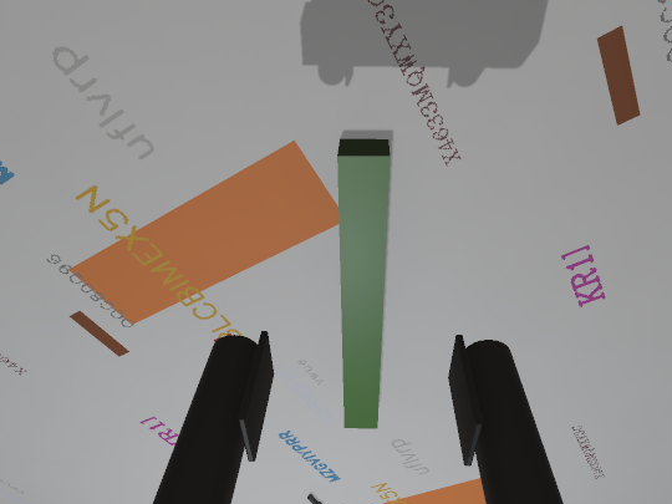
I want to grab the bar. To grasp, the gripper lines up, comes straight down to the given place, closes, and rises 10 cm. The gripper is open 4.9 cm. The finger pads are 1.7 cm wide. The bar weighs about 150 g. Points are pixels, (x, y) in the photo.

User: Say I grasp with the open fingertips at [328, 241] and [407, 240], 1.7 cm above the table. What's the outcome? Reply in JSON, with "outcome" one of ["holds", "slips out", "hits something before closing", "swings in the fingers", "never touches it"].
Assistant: {"outcome": "holds"}
